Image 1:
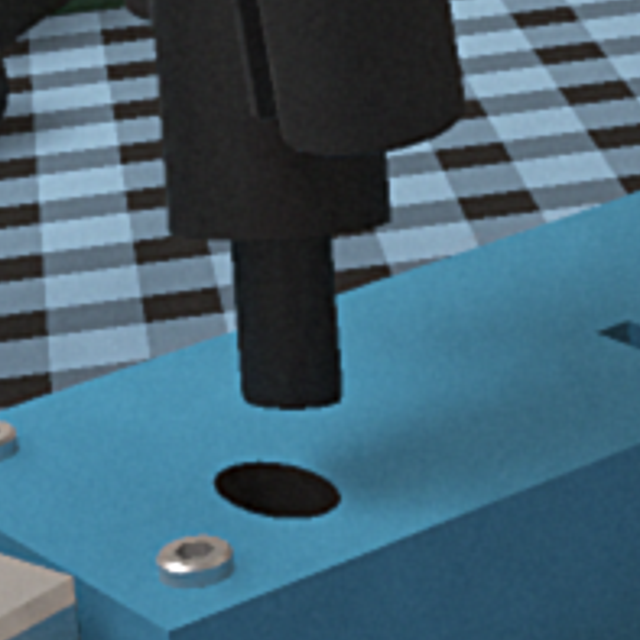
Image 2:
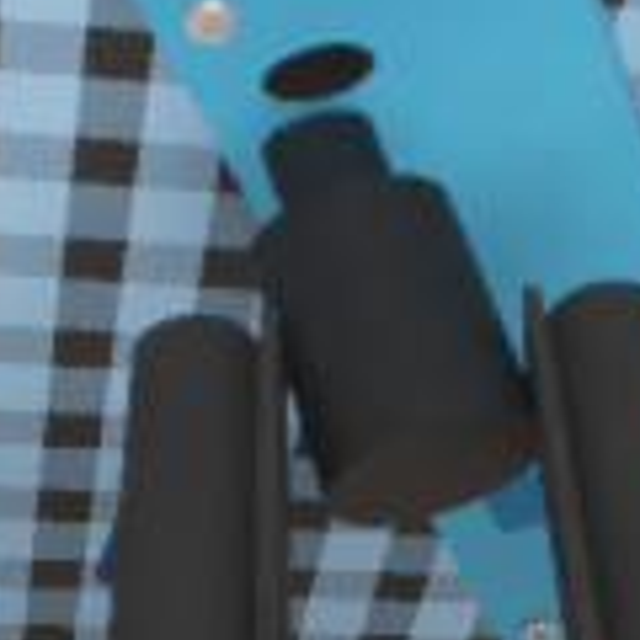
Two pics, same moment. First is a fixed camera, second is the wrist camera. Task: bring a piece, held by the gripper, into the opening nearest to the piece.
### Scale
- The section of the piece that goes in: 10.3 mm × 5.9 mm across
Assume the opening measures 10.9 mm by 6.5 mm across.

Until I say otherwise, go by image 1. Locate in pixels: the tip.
[292, 399]

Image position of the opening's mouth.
[276, 489]

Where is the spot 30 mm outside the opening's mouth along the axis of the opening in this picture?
[224, 38]

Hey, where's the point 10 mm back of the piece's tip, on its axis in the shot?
[280, 241]

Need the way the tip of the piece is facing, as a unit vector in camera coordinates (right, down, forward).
[0.07, 1.00, -0.03]

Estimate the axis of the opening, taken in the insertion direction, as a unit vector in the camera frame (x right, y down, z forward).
[0.11, 0.97, 0.22]

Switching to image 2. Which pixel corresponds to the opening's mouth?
[318, 73]

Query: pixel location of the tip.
[315, 133]

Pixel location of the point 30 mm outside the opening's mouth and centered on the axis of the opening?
[336, 339]

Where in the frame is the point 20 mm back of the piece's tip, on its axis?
[383, 318]

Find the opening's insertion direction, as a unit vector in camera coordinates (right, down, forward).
[-0.07, -0.60, 0.80]

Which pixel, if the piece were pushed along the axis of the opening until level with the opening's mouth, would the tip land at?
[312, 86]

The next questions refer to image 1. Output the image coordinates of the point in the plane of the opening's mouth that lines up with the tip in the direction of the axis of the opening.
[302, 487]

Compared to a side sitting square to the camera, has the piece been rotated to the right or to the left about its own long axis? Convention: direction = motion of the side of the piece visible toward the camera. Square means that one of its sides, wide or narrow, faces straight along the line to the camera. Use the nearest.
right

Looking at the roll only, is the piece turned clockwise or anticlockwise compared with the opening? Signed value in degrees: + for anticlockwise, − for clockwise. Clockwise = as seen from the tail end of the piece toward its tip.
-15.5

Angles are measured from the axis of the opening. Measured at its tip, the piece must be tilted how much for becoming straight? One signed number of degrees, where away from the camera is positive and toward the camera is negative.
+14.0°

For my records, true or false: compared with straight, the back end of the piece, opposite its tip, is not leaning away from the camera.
False

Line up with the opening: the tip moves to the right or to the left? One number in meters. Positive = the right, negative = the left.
-0.002

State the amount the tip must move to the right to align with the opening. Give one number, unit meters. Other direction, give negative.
-0.002

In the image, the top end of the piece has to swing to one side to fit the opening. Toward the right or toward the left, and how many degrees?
Toward the left, 2.3°
